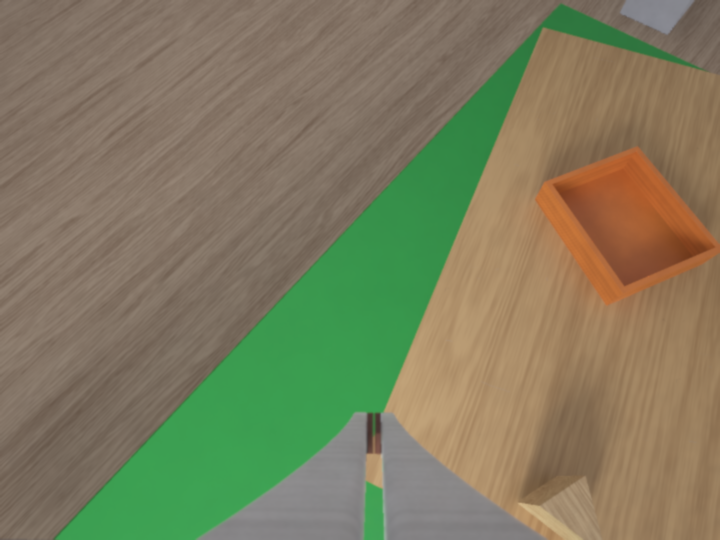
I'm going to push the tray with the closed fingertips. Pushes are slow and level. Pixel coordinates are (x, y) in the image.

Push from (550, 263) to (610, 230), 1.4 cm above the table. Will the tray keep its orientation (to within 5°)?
Yes.
